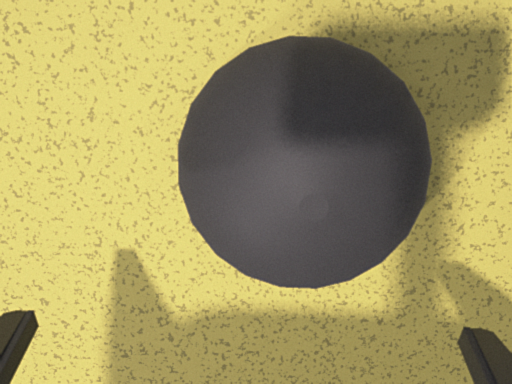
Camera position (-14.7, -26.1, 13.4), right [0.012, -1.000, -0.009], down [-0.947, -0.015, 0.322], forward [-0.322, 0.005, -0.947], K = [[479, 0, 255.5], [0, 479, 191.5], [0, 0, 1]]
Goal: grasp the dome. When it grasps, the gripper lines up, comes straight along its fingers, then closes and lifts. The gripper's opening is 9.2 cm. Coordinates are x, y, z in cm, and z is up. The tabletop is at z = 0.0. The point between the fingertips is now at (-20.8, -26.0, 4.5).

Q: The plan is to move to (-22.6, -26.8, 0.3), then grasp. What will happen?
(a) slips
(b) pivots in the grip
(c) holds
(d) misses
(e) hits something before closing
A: d

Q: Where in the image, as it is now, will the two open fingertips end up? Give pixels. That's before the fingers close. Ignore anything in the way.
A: (132, 291) and (425, 302)
